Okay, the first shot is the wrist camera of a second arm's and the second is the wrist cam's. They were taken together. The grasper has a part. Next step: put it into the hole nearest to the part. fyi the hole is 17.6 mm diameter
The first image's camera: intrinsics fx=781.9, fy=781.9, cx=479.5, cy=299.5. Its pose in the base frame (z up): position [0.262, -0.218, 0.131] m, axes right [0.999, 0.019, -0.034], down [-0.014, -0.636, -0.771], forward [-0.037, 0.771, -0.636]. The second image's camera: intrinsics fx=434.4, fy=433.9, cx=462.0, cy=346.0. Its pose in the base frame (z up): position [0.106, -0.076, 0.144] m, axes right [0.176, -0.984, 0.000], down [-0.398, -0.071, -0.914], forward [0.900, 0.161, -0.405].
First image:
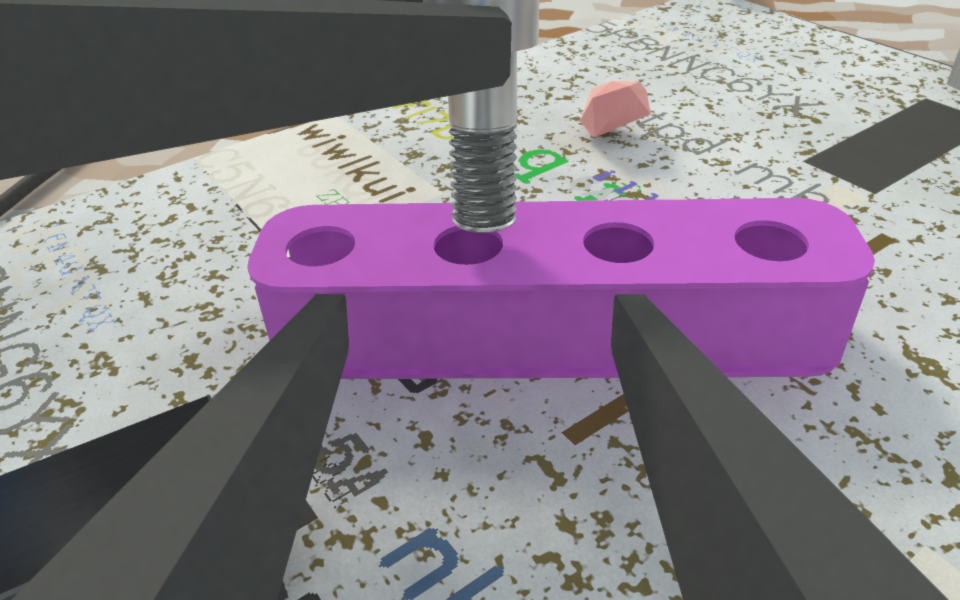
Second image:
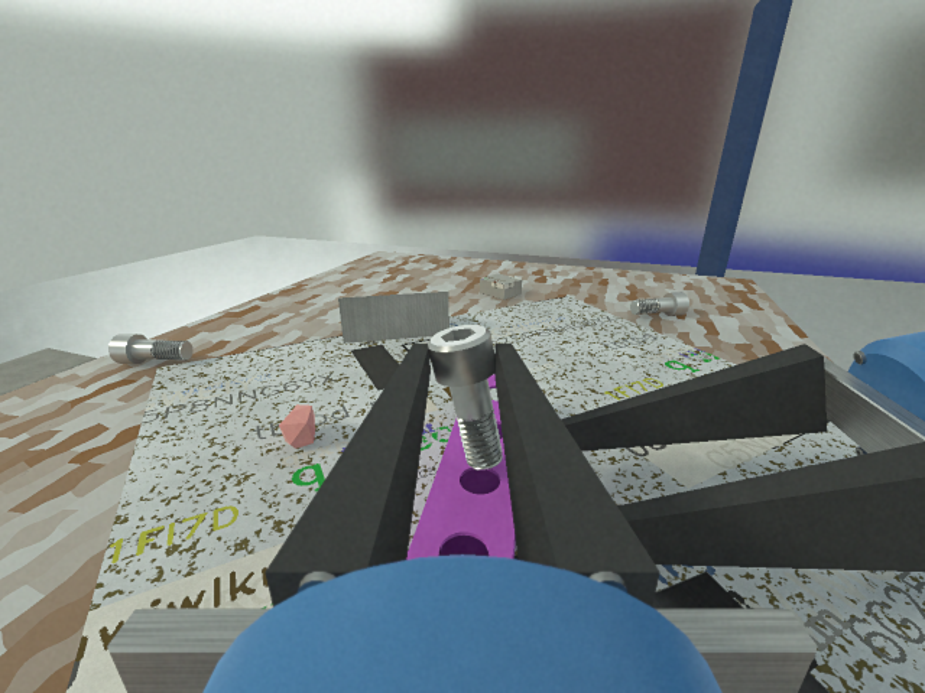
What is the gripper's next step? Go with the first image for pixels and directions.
Swing the part's back end 12° nearer to the camera, pivoting on its tip. Shift the part 4.2 mm to the left and 1.8 mm further from the camera. Then slide it straight in.
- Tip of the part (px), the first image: (484, 221)
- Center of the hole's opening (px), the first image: (468, 243)
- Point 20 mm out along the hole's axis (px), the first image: (464, 174)
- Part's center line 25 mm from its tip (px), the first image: (482, 119)
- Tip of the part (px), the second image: (485, 459)
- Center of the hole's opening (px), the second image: (479, 479)
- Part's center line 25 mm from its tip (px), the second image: (474, 408)
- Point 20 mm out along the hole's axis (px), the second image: (480, 441)
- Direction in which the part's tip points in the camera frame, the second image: [0.20, 0.92, 0.35]
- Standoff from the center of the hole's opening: 7.7 mm
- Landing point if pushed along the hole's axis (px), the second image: (484, 473)
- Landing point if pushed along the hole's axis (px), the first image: (485, 247)
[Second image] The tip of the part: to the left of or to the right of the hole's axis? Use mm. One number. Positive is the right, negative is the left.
+2.0
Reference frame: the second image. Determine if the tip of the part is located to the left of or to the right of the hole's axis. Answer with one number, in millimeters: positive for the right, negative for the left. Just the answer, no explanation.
+2.0
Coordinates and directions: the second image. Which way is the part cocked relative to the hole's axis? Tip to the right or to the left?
Right
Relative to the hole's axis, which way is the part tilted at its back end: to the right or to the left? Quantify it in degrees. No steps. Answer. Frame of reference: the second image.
Left, 12°
